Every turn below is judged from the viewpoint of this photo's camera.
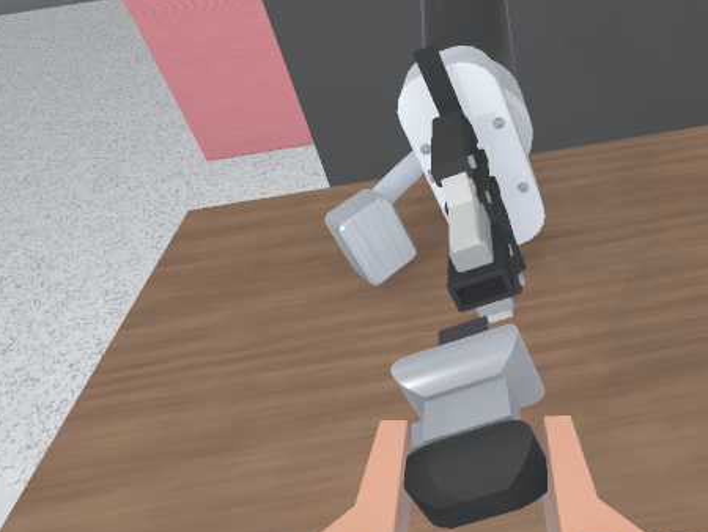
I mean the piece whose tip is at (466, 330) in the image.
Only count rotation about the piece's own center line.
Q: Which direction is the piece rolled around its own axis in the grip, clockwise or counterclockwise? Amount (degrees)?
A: counterclockwise, 19°
